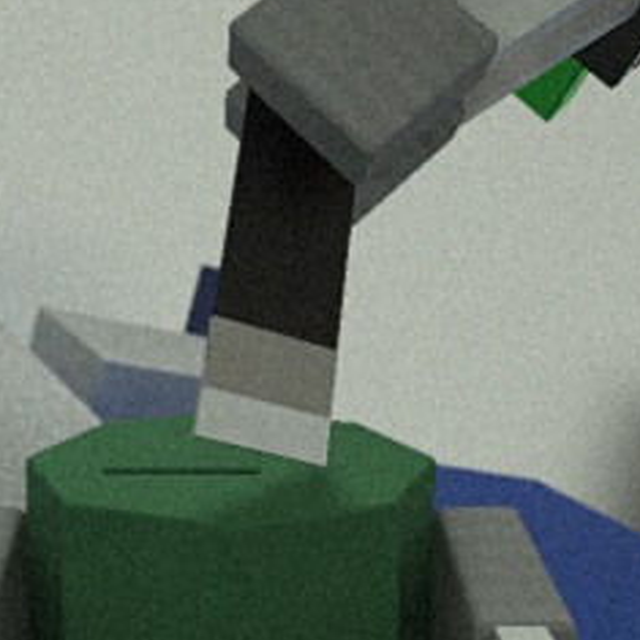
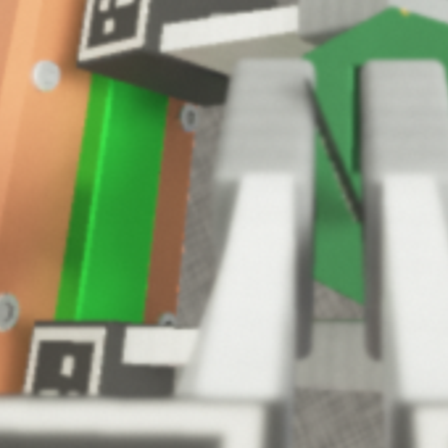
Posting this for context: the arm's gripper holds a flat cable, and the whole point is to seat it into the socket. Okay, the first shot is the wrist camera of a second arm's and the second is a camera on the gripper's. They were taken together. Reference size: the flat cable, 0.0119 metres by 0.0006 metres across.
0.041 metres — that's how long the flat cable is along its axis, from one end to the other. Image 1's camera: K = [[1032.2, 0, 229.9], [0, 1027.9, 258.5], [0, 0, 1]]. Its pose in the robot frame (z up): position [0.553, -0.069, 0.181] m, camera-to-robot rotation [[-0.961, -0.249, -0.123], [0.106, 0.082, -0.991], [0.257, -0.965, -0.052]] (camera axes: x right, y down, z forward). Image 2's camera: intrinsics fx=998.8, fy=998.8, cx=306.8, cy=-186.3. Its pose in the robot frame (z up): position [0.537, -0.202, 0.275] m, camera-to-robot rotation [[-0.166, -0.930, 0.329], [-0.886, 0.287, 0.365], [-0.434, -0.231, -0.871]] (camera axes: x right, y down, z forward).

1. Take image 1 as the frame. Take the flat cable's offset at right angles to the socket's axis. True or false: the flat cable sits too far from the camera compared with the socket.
False

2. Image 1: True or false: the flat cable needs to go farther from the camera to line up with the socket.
True

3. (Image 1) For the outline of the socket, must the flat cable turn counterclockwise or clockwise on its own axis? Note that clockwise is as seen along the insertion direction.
clockwise

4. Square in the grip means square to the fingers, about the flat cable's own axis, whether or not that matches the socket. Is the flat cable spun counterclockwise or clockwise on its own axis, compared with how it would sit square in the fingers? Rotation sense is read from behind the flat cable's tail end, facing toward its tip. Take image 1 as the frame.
counterclockwise

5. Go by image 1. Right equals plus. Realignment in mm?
-6.5 mm

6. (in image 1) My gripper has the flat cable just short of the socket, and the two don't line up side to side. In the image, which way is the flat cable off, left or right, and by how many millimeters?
Right, 6.5 mm

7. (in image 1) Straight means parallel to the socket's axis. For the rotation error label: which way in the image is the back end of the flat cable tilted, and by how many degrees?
Right, 8°

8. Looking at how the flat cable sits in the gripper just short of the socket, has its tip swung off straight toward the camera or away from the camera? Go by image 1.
Its tip has swung 26° toward the camera.
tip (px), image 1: [260, 451]
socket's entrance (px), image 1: [181, 471]
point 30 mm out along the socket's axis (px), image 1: [179, 105]
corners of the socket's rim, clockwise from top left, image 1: [104, 469], [257, 469], [258, 474], [102, 474]
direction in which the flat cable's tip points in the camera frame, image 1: [-0.14, 0.92, -0.36]
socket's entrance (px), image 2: [356, 117]
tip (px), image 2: [336, 170]
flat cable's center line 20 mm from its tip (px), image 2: [336, 162]
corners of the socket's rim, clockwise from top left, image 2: [351, 66], [362, 65], [360, 172], [349, 172]
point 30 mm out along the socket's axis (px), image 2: [226, 46]
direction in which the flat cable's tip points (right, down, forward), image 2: [0.03, 0.37, 0.93]
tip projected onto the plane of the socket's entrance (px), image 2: [344, 174]
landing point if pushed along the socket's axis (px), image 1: [260, 476]

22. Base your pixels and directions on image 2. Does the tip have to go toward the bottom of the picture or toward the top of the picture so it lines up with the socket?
up

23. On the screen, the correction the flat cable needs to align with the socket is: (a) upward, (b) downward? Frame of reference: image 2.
(a) upward
